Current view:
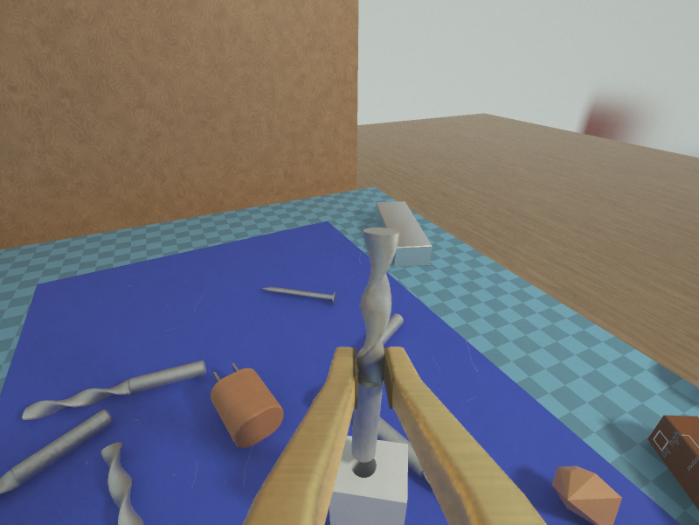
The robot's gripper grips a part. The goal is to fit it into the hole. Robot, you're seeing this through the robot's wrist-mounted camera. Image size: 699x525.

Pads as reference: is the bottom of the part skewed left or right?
left
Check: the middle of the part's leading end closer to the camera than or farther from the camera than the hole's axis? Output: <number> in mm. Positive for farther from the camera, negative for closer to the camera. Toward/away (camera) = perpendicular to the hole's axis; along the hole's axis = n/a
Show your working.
Bottom at [363, 452], hole at [363, 464]
Gap along the axis ≈ 4.3 mm
Pushed straight in, it lands at [363, 458]
Its miss has a component of 6.9 px farther from the camera
Scale that way ≈ 2.25 px/mm
Offset = 6.9 / 2.25 = 3.1 mm
Answer: 3.1
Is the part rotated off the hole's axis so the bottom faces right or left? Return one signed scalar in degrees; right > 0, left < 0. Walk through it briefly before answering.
Bottom at [363, 452]
50 mm back along its center line: [370, 369]
If it were straight, that would be at [366, 369]
The difference has a component of 4.0 px right
At about 2.78 px/mm, that's 4.0 / 2.78 = 1.4 mm
Its tail end leans asin(1.4 / 50) = 2° that way, so its bottom points left
Answer: -2
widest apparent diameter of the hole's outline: 26 px
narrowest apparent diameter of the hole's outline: 25 px
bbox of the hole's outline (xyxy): [350, 452, 376, 477]
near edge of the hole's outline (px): [363, 477]
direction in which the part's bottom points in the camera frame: [-0.03, 0.86, 0.51]
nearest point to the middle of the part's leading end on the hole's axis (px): [363, 458]
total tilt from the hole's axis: 2°
